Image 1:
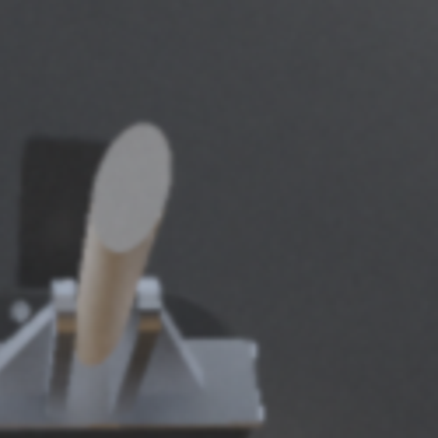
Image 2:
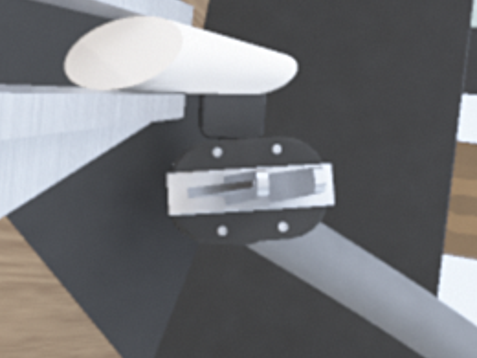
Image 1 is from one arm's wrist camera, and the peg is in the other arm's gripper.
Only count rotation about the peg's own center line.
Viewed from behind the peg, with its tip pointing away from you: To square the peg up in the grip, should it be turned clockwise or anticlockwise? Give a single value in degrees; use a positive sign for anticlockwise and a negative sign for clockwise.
-20
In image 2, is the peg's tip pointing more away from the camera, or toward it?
Away
